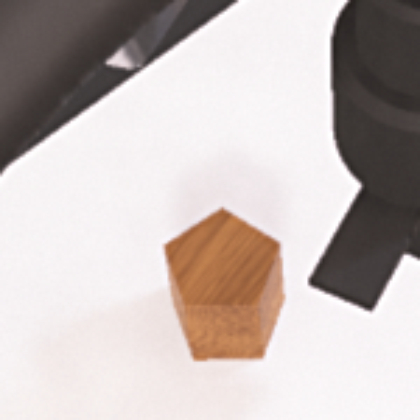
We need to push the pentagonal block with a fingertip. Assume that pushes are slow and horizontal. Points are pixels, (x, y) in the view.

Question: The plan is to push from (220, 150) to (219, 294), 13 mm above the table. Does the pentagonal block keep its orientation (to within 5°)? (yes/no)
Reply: yes
